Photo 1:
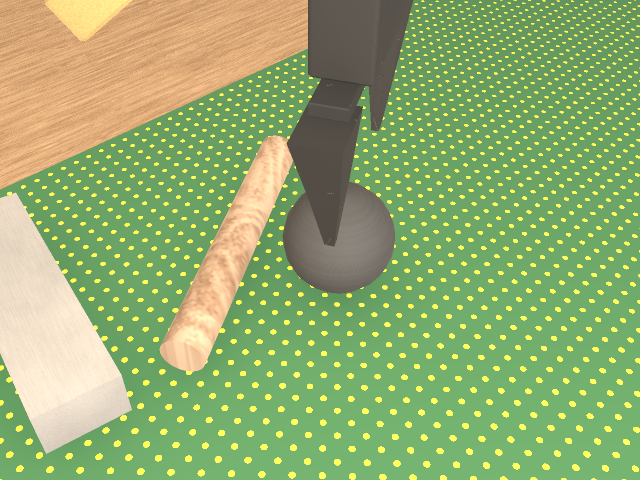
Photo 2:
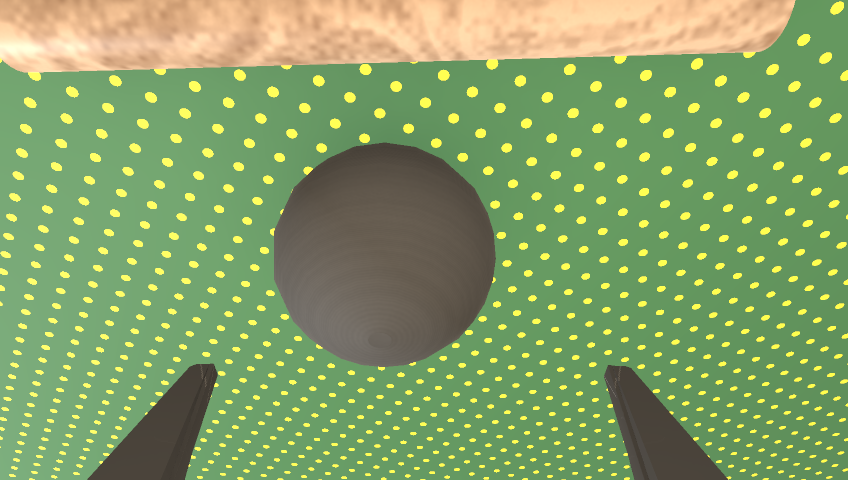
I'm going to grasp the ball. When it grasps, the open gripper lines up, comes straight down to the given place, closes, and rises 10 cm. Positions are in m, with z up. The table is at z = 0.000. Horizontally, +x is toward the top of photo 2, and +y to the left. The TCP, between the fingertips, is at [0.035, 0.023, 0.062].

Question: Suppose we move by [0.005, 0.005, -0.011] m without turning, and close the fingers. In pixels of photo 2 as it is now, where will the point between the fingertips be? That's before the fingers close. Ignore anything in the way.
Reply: [392, 318]

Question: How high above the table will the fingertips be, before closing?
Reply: 0.051 m

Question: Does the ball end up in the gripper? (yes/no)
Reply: no
